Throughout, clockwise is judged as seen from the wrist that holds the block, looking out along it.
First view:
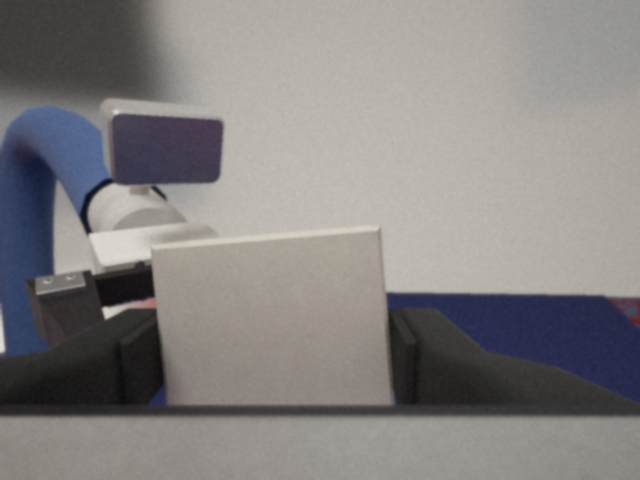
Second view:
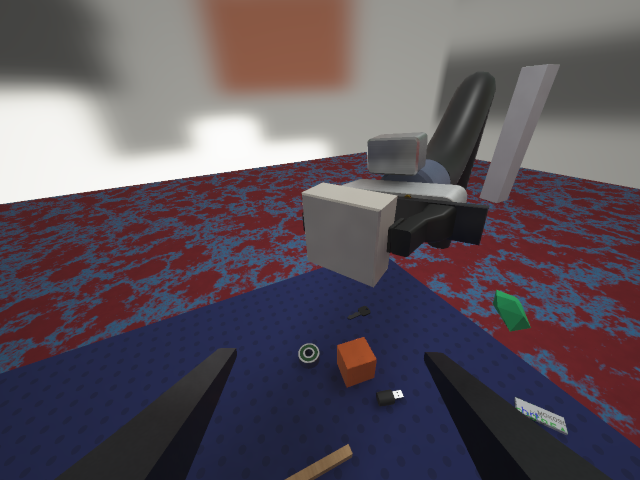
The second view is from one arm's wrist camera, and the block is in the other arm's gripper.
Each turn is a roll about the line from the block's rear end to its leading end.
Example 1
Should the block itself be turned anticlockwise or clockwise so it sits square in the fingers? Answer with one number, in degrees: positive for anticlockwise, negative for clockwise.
-5
